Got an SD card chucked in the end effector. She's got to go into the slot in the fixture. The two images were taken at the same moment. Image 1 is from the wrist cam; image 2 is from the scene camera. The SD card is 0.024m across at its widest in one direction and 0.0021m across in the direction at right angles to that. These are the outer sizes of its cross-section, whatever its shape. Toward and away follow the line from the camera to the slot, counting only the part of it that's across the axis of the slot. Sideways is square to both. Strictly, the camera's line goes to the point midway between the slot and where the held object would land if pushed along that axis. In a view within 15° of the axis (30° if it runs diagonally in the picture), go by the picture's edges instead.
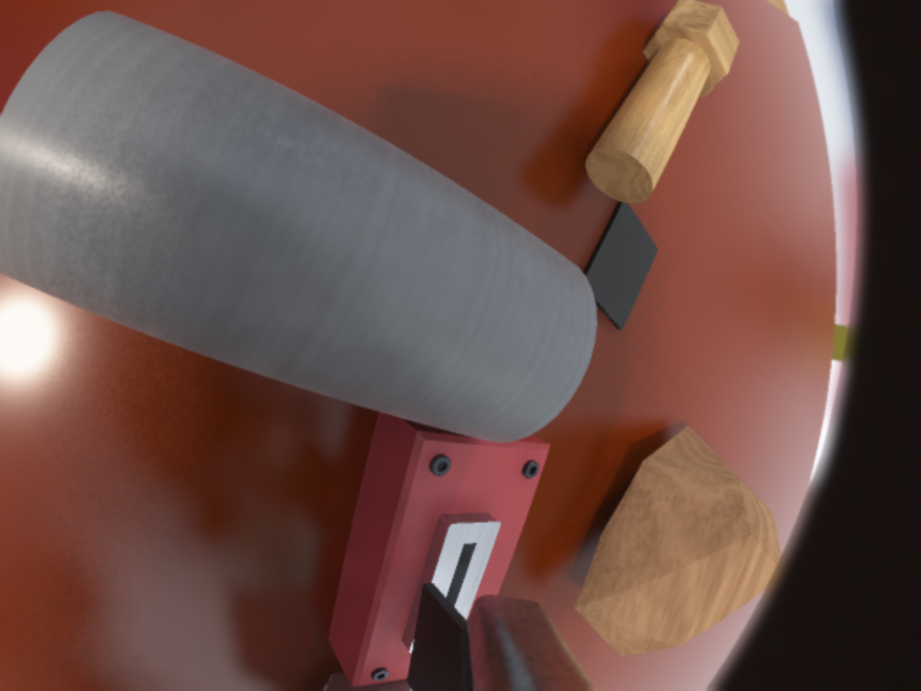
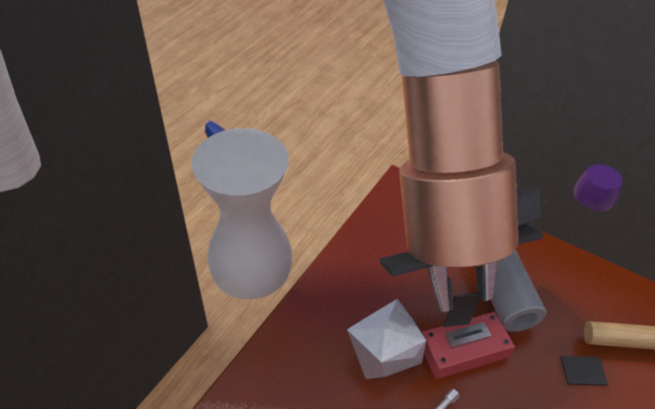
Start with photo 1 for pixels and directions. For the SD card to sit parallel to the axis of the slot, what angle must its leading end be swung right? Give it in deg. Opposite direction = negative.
-1
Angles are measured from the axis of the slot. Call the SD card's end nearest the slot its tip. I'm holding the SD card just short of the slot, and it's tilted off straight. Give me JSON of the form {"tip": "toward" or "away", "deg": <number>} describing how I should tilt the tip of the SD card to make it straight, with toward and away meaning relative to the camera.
{"tip": "toward", "deg": 18}
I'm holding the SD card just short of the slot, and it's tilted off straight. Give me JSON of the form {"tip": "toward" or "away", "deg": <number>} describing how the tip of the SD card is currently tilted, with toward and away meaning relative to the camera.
{"tip": "away", "deg": 18}
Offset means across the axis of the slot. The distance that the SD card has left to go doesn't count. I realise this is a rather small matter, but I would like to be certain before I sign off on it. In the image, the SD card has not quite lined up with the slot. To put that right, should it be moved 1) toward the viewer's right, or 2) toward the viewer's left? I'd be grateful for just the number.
1
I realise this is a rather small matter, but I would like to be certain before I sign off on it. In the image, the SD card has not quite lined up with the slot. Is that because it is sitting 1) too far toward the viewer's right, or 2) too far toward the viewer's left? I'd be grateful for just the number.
2
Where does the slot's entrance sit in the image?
(453, 592)
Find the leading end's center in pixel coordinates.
(419, 634)
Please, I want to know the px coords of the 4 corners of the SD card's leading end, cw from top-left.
(422, 582), (433, 582), (416, 680), (406, 680)
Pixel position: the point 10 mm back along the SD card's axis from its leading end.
(436, 660)
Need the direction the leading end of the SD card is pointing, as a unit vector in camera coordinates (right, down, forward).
[-0.39, 0.10, 0.92]
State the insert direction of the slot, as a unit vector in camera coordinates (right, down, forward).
[-0.53, -0.17, 0.83]
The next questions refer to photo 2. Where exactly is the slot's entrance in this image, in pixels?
(468, 334)
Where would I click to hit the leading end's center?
(456, 325)
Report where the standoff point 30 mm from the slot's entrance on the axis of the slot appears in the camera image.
(476, 314)
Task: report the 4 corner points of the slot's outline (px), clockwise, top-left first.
(453, 336), (481, 328), (483, 331), (454, 340)
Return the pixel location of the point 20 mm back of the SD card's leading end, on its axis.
(463, 306)
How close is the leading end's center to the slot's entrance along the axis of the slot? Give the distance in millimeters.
3.9 mm
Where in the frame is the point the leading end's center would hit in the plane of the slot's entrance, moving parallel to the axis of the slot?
(455, 327)
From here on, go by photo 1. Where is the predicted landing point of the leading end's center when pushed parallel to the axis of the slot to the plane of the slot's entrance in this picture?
(410, 622)
